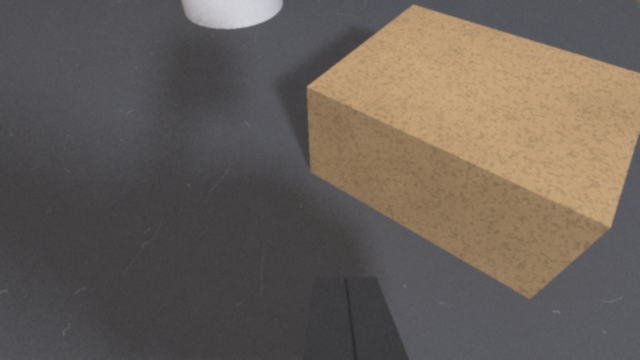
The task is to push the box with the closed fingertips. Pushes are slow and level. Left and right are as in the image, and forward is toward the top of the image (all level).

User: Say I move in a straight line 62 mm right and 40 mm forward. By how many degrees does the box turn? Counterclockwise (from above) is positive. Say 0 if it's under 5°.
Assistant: 22

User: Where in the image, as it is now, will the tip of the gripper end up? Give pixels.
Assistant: (499, 195)
